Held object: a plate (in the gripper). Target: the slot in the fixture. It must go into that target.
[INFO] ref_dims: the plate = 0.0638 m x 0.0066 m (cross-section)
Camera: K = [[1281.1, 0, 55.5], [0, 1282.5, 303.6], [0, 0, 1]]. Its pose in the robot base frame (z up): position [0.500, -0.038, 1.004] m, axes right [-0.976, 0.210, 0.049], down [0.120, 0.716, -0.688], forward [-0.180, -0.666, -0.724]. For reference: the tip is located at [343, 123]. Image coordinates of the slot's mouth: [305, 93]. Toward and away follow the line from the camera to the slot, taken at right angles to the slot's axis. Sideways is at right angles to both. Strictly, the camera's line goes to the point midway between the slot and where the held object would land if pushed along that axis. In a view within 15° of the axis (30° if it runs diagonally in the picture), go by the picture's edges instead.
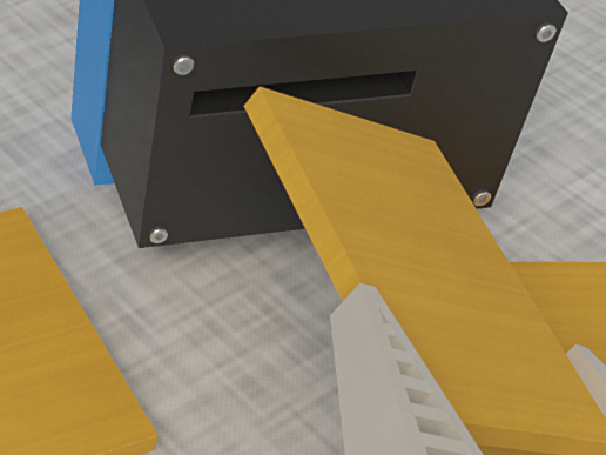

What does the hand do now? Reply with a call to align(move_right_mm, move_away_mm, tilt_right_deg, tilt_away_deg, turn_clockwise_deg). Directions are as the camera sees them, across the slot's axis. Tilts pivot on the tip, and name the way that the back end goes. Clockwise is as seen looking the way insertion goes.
align(-4.7, 7.5, 0, -6, -27)

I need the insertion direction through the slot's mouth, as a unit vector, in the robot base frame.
[0.00, -1.00, 0.00]

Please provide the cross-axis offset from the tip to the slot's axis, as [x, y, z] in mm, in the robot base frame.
[-0.2, 0.0, -8.8]

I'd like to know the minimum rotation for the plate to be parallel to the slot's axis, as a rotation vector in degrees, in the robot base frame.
[5, 0, -3]

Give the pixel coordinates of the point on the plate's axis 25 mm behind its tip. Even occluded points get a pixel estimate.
[381, 192]

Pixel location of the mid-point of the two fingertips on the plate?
[465, 332]

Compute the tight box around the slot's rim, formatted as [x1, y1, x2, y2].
[191, 71, 417, 116]

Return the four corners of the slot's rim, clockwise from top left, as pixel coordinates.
[195, 92], [417, 71], [410, 94], [191, 116]

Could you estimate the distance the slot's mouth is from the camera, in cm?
36.8 cm

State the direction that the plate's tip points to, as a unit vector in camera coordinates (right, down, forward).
[-0.25, -0.77, 0.59]

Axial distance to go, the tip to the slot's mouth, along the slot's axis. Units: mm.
24.6 mm

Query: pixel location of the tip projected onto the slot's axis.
[336, 150]

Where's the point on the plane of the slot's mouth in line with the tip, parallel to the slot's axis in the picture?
[310, 67]
